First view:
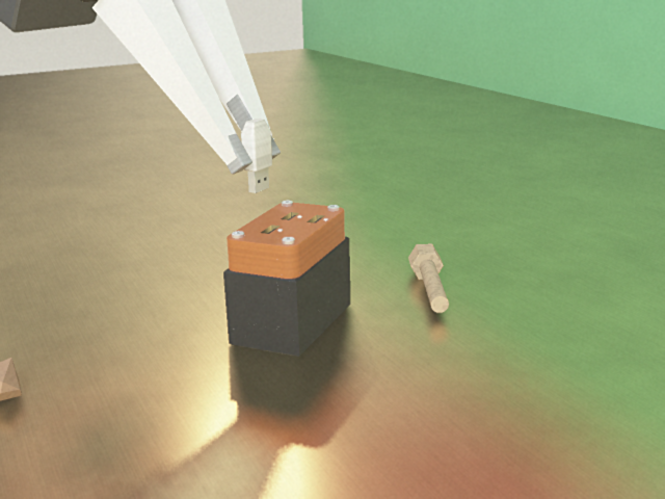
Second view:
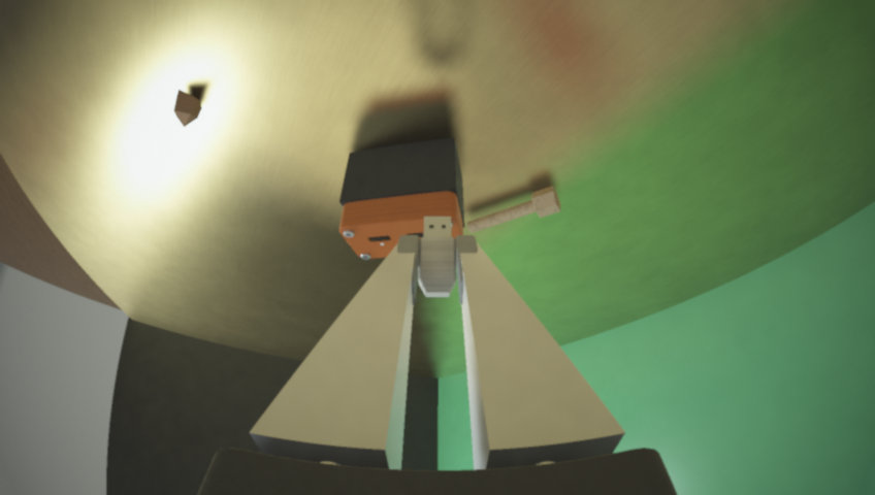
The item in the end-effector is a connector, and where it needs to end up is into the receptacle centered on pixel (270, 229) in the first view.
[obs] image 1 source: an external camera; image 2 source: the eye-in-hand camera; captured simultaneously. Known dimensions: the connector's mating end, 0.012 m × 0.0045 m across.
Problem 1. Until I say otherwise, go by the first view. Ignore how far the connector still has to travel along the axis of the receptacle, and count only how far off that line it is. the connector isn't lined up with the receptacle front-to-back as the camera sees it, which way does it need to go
forward, toward the camera
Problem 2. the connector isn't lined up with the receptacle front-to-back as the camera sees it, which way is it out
back, away from the camera
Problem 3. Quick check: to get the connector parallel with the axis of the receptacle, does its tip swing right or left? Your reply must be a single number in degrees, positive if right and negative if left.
0
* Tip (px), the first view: (259,190)
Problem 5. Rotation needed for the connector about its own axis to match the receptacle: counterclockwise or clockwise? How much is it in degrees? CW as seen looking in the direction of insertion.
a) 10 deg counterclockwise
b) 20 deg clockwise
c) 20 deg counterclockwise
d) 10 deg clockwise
a
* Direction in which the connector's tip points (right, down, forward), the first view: [0.03, 0.94, 0.34]
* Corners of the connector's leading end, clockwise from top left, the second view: (424,215), (451,216), (450,221), (424,221)
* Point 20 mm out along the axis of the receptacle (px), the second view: (376,272)
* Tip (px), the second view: (437,218)
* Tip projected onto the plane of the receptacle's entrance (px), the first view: (260,203)
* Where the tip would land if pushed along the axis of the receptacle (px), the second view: (437,205)
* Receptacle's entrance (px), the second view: (379,238)
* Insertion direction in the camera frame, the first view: [0.03, 0.94, 0.34]
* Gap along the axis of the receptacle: 7.2 mm
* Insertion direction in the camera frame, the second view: [0.01, -0.88, 0.48]
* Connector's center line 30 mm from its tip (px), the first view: (256,133)
